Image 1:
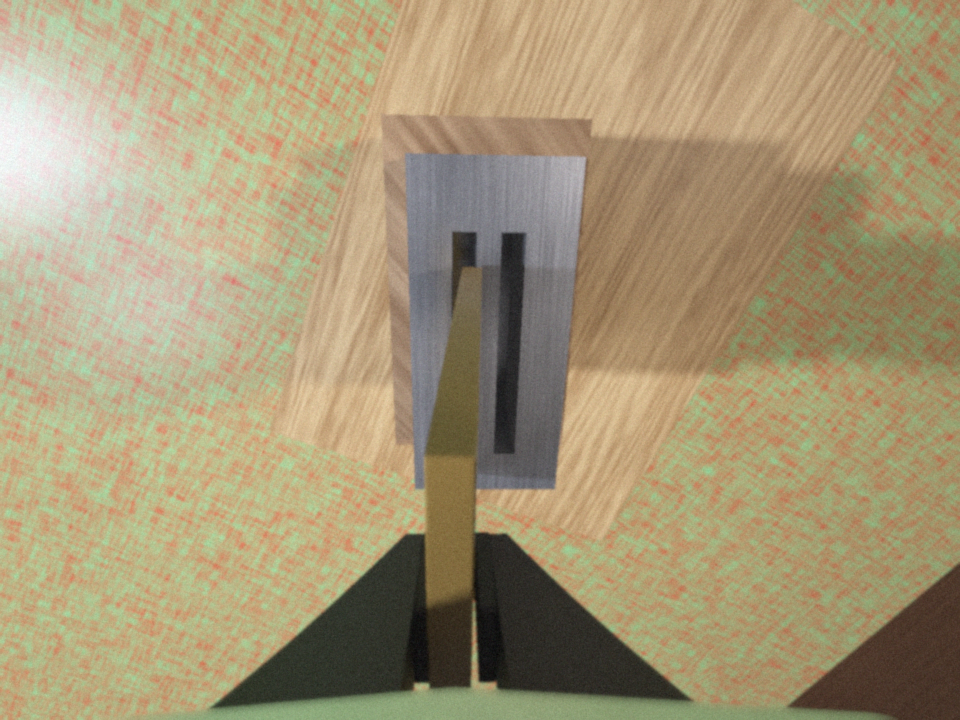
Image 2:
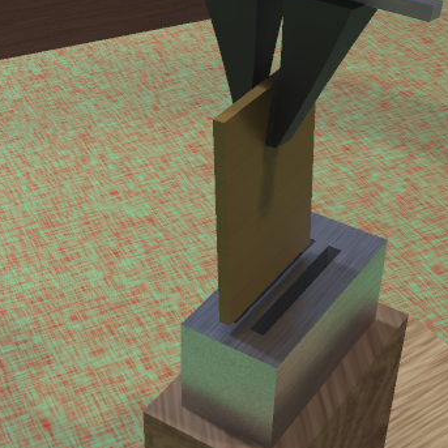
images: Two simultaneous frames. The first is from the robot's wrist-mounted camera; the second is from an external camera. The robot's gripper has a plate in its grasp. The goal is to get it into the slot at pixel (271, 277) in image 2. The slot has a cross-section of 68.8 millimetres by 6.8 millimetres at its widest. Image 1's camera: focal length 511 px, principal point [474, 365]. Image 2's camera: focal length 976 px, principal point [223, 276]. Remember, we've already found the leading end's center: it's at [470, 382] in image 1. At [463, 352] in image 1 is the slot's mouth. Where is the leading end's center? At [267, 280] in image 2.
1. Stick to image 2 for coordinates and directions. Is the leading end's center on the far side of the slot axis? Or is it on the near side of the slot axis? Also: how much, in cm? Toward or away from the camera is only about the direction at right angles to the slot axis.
Near side, 0.78 cm

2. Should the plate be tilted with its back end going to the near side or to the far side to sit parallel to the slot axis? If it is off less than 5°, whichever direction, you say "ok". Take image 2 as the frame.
ok

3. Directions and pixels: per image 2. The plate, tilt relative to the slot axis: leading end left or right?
Right

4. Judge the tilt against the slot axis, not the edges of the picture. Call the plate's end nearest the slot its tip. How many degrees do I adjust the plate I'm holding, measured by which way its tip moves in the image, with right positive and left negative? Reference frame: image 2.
-2°

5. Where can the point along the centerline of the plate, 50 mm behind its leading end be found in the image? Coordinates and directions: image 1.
[463, 483]

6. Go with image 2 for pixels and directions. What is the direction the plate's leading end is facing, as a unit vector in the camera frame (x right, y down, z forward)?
[0.02, 0.79, 0.61]

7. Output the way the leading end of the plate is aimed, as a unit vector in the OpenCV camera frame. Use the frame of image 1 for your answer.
[0.02, -0.37, 0.93]

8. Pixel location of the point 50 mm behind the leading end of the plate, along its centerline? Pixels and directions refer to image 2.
[267, 182]

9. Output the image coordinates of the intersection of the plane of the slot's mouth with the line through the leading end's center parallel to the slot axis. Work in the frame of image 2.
[266, 288]

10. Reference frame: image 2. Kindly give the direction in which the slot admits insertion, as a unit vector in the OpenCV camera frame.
[-0.02, 0.78, 0.63]

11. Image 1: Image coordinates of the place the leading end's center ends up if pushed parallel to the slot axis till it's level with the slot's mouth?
[470, 376]

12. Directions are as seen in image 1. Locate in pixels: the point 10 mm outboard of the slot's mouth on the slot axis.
[463, 365]

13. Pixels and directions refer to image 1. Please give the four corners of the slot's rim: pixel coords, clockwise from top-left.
[451, 231], [477, 231], [472, 454], [451, 454]

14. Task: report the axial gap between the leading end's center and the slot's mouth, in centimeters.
0.41 cm

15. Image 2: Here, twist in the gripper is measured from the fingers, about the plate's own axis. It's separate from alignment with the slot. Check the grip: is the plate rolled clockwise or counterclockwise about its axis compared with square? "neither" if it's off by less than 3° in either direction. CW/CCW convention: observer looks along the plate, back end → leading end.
neither

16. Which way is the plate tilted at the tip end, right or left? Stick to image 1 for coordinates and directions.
Right

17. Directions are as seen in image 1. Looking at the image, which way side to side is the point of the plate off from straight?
Right

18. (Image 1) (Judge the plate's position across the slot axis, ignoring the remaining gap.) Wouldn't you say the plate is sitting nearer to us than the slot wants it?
No

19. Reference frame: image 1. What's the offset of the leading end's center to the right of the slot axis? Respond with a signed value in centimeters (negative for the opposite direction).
0.18

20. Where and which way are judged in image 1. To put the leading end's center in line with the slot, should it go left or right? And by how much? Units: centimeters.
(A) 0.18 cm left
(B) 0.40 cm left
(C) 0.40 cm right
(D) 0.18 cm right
A
